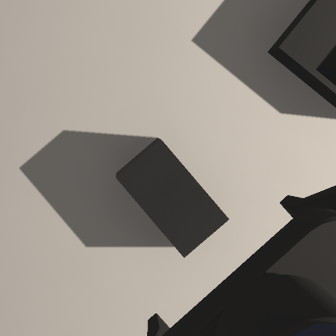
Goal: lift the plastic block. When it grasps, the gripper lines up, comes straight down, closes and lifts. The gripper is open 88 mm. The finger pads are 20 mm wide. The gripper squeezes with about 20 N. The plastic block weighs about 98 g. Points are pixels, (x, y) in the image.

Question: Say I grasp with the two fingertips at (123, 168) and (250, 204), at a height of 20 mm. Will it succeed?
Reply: No
